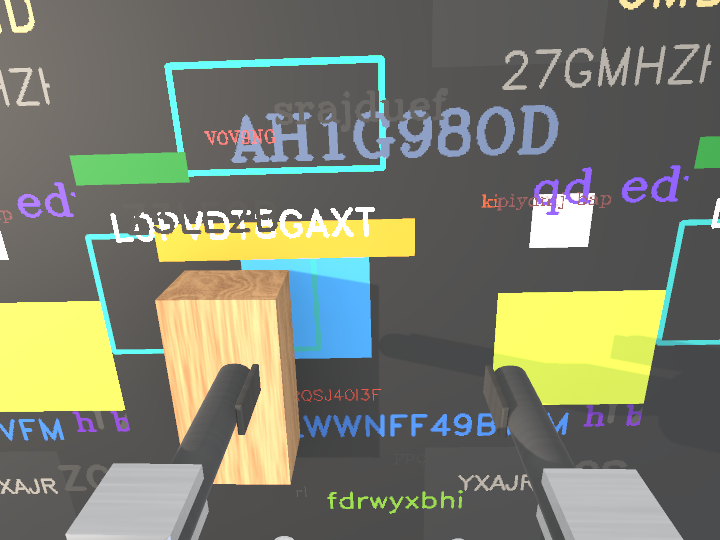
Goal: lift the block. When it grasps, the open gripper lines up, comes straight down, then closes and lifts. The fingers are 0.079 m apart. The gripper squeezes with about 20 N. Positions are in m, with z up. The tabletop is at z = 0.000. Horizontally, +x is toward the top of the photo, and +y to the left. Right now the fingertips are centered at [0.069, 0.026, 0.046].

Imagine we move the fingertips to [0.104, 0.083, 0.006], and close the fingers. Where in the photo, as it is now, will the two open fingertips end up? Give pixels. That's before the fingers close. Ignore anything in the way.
[134, 246] and [328, 246]

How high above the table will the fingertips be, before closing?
0.006 m

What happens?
The fingers miss it, and close on air.

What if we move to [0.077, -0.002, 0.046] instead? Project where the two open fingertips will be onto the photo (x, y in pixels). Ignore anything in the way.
[337, 356] and [567, 358]

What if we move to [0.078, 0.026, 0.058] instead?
[250, 372] and [493, 374]
